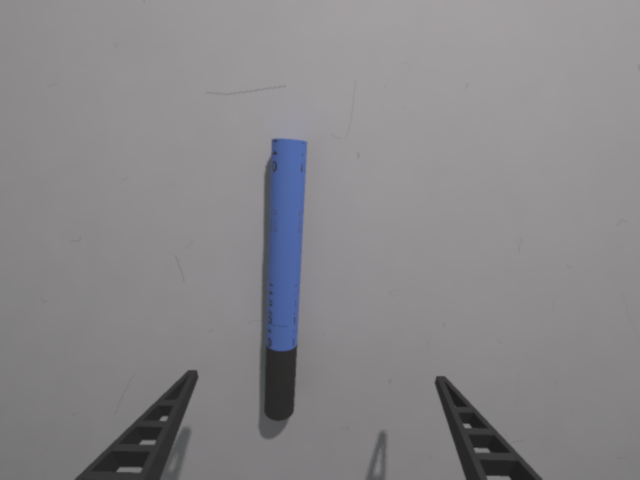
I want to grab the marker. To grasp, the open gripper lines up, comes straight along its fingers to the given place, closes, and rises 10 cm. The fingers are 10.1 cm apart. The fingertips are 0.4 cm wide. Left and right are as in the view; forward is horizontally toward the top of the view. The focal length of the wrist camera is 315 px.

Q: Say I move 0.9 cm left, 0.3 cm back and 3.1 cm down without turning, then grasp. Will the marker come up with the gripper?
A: Yes
